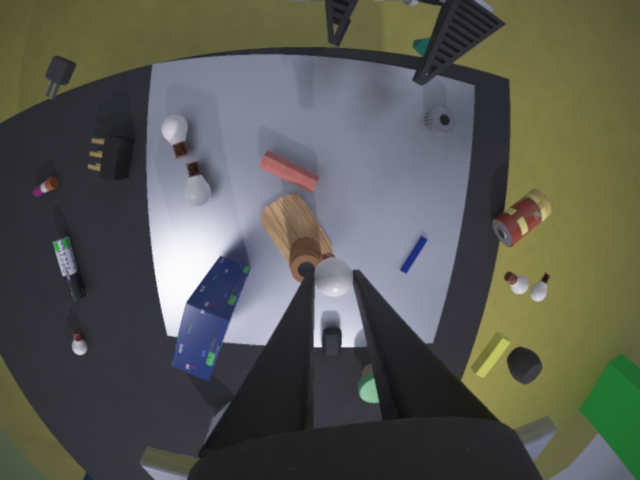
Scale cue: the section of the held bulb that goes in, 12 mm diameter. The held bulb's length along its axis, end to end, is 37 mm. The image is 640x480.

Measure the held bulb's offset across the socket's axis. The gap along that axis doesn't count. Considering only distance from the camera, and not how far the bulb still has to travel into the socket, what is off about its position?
It is too close to the camera
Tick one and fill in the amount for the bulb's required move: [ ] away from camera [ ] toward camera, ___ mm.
Away from camera, 14 mm
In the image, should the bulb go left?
Yes
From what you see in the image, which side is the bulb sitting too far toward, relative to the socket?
The right
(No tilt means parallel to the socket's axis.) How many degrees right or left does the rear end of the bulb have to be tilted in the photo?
3° left.
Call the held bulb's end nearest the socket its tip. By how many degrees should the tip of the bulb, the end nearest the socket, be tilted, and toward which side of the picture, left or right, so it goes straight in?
3° to the right
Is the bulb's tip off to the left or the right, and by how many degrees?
The left, 3°
